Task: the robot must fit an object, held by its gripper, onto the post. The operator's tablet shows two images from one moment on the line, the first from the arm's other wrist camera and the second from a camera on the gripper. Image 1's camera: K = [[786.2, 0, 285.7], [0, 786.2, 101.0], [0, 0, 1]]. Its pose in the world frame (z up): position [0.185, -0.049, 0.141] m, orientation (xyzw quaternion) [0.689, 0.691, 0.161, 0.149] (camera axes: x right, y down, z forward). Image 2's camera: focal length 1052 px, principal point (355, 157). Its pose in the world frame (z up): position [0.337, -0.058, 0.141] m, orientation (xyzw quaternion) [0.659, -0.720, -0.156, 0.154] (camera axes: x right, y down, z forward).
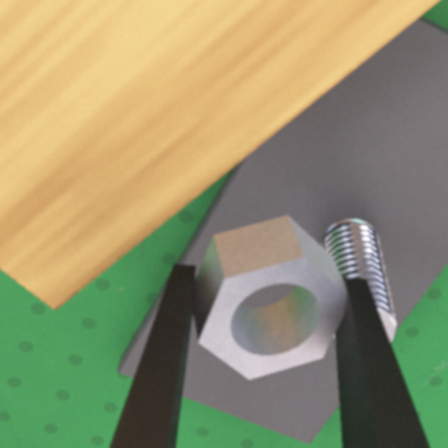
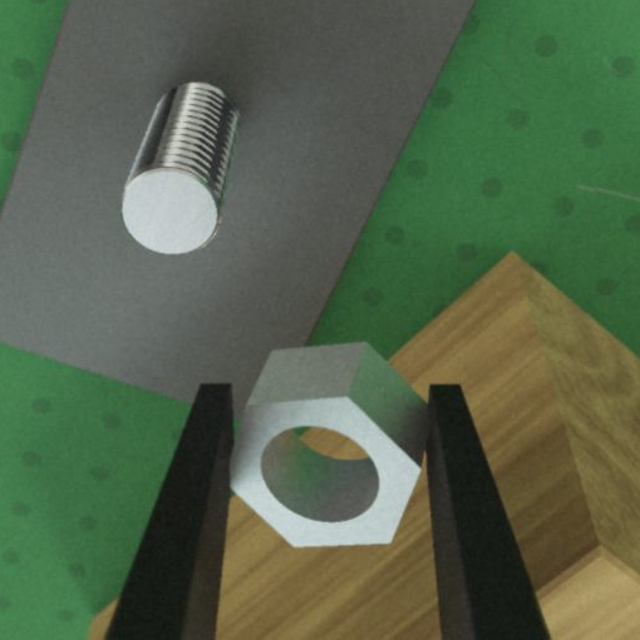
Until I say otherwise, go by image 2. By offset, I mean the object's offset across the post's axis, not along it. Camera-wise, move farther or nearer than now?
Nearer
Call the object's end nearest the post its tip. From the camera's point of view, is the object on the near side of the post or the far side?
The far side.
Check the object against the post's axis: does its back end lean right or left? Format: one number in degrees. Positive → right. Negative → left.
-12
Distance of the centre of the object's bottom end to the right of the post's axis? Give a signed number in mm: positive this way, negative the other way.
+22
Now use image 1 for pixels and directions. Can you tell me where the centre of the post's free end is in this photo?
(363, 332)
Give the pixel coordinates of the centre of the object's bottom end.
(261, 274)
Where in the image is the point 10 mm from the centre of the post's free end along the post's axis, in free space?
(370, 374)
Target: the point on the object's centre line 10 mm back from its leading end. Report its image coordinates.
(275, 319)
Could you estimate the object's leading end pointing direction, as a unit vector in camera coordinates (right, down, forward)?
[-0.23, -0.44, 0.87]
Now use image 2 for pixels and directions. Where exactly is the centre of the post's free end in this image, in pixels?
(169, 213)
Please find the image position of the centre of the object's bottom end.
(340, 414)
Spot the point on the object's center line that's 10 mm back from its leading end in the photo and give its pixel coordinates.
(319, 473)
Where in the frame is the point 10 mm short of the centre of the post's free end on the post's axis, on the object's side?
(156, 257)
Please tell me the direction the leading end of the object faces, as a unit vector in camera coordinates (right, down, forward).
[0.20, -0.41, 0.89]
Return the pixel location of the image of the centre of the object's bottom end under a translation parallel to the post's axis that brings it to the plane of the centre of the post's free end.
(339, 354)
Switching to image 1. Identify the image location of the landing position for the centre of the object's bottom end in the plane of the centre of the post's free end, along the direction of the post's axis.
(262, 230)
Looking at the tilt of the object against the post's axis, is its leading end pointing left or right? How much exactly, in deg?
left, 12 deg
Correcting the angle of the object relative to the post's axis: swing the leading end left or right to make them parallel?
right
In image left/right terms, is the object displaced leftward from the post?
Yes
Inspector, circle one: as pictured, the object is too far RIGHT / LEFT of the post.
Left
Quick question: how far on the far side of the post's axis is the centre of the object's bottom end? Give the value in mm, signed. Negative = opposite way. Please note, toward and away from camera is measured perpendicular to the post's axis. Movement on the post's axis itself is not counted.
-23
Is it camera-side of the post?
Yes.
